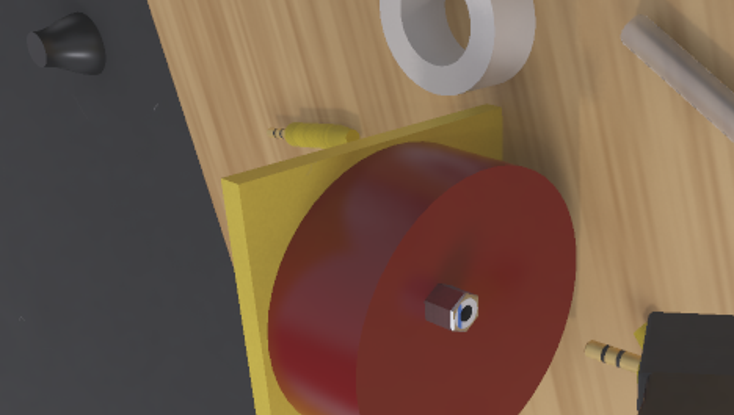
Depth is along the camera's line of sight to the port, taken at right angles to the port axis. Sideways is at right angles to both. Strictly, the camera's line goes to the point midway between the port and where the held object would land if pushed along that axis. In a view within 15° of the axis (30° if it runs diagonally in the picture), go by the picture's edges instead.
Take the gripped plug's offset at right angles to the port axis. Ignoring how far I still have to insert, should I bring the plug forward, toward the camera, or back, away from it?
I should bring it back.

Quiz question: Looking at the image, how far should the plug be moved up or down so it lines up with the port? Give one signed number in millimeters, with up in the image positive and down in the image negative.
-2.6 mm

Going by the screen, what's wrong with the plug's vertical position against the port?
It's high
